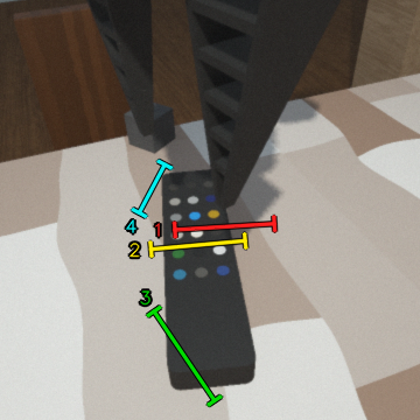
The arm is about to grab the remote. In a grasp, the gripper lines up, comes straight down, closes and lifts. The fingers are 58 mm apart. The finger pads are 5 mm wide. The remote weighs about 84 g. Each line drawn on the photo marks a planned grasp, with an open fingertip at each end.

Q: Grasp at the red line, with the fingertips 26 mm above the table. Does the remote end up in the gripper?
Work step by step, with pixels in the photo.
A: Open fingertips: [174, 229] and [274, 223]
Way in: clear.
Between the pads: nothing. They close 9 mm short of it.
Answer: No
